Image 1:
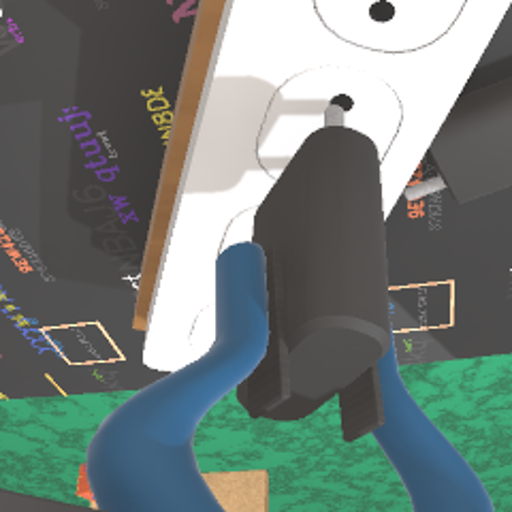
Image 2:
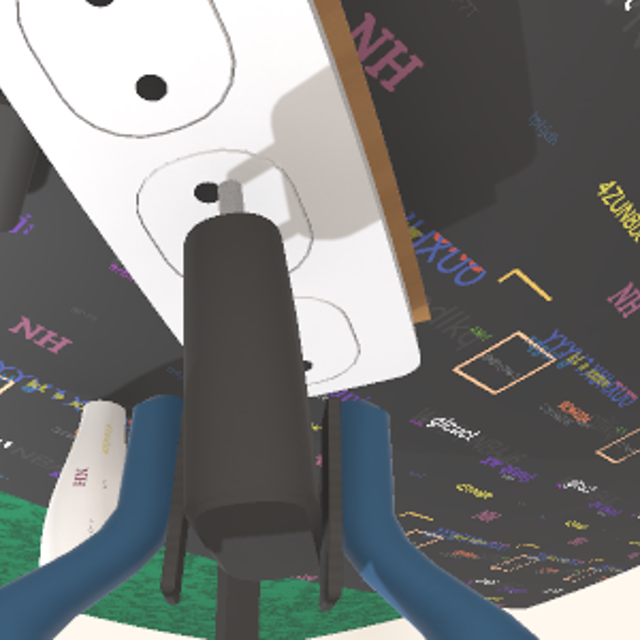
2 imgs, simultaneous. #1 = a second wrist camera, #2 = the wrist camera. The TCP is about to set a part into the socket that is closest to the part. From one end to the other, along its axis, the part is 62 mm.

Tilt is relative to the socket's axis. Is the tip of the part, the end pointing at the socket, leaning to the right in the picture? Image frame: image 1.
Yes

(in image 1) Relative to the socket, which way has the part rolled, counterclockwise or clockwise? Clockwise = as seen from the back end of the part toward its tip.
Clockwise

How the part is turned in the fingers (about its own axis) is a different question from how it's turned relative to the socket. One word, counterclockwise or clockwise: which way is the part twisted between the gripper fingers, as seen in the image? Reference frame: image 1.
counterclockwise

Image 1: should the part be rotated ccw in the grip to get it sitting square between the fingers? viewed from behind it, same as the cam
no
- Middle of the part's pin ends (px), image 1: (314, 139)
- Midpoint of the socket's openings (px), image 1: (327, 134)
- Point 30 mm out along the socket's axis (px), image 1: (337, 232)
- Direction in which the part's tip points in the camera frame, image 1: [0.11, -0.82, 0.56]
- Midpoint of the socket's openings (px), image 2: (226, 226)
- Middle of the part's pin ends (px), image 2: (239, 223)
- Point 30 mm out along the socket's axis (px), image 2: (224, 356)
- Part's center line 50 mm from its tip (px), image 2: (258, 467)
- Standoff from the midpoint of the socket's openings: 1.5 mm
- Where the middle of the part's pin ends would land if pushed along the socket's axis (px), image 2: (239, 218)
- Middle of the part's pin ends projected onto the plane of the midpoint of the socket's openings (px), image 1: (313, 135)
